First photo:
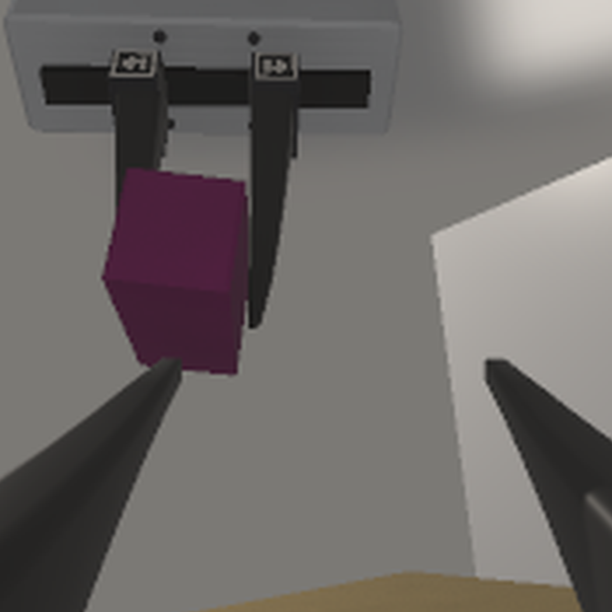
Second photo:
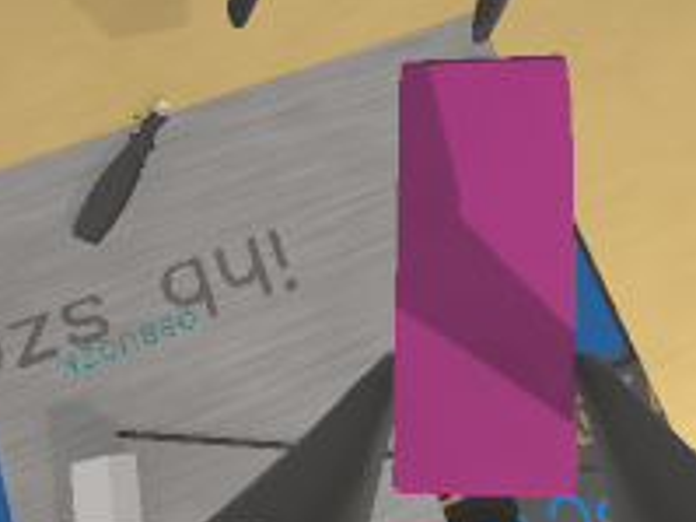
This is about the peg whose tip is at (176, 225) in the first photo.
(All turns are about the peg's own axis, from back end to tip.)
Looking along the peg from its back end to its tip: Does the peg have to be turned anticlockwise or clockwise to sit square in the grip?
clockwise
